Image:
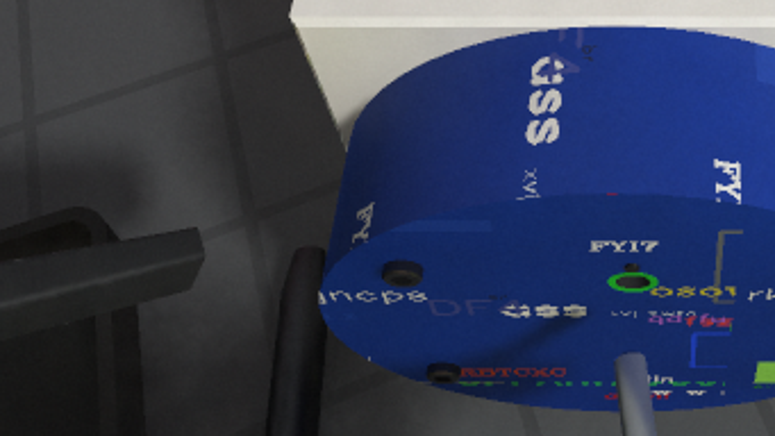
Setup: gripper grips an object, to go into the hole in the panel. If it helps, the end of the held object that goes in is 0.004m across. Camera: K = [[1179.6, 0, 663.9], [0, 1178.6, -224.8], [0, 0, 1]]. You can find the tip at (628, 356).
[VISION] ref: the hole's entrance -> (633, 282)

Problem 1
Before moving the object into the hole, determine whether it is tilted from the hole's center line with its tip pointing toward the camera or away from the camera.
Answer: away
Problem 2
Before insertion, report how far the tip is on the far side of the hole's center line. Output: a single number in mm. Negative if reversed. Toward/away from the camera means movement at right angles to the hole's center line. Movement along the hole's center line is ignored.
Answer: 0.5
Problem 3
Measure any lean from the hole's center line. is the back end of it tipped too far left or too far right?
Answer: right
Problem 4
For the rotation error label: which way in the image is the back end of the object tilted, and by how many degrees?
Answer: Right, 8.9°
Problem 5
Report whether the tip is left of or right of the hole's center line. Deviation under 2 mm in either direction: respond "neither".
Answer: neither
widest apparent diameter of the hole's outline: 35 px
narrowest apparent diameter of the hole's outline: 13 px
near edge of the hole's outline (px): (633, 275)
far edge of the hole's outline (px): (632, 288)
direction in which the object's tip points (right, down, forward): [-0.16, -0.61, 0.78]
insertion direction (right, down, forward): [0.00, -0.72, 0.69]
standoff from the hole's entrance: 8.8 mm
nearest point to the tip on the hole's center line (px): (631, 355)
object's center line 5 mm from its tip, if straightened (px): (627, 400)
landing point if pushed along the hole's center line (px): (630, 283)
